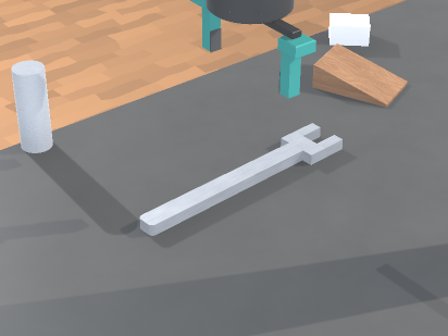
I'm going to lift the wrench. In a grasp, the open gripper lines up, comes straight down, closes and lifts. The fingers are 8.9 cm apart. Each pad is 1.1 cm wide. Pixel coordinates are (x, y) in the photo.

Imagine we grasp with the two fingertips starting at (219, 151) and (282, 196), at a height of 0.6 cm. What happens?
It's held firmly, and lifts cleanly.
